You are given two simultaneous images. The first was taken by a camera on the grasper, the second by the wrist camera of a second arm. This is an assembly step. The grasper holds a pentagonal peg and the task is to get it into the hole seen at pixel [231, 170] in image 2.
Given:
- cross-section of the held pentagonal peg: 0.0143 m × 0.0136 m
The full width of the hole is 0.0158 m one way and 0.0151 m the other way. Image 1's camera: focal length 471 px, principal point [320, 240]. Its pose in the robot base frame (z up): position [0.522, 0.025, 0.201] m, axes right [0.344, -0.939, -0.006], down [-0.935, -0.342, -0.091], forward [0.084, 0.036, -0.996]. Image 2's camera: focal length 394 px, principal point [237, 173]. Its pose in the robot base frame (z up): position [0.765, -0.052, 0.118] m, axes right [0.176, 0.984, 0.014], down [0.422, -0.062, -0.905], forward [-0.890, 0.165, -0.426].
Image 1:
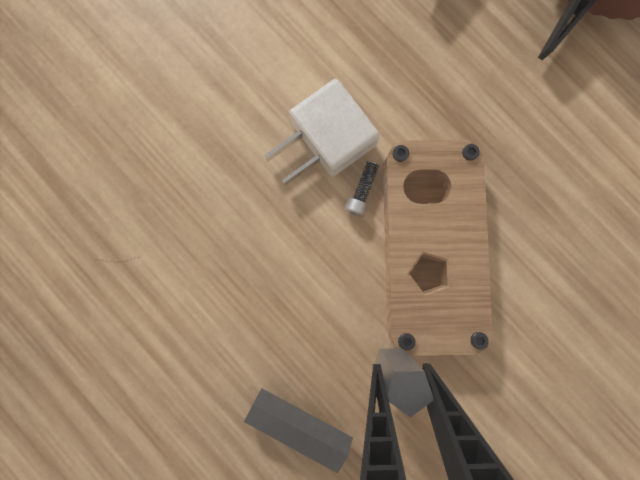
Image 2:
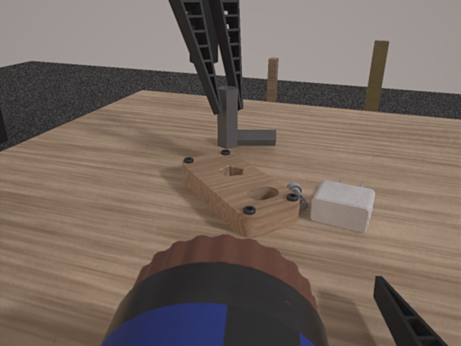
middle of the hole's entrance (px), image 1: [430, 273]
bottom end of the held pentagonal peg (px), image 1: [390, 364]
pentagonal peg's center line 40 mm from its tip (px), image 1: [409, 390]
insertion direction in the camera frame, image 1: [0.01, 0.09, 1.00]
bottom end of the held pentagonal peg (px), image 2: [227, 145]
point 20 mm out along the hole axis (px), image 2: [232, 141]
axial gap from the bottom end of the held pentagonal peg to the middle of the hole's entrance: 2.1 mm
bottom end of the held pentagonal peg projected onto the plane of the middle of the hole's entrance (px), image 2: [227, 148]
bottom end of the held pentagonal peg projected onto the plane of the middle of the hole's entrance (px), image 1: [390, 363]
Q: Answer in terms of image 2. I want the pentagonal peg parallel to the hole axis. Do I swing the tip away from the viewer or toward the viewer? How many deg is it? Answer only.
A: away, 2°
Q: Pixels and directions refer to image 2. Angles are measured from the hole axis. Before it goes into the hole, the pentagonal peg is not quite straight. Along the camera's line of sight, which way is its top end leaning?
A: Away from the camera
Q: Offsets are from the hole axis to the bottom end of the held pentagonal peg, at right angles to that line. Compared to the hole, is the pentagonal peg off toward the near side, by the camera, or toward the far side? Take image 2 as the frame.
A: Toward the far side, 38.6 mm.
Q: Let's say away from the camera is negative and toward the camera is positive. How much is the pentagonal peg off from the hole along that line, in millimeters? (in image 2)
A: -38.6 mm
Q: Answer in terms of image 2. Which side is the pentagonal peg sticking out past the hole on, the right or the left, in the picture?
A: left
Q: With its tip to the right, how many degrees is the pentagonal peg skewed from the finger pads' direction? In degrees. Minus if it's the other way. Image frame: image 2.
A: 0
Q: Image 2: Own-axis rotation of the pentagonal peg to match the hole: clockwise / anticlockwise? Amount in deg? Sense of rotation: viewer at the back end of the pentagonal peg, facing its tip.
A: clockwise, 18°
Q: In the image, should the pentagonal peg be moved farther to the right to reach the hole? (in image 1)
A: Yes
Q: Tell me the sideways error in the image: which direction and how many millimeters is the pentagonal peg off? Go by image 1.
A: Left, 16.5 mm
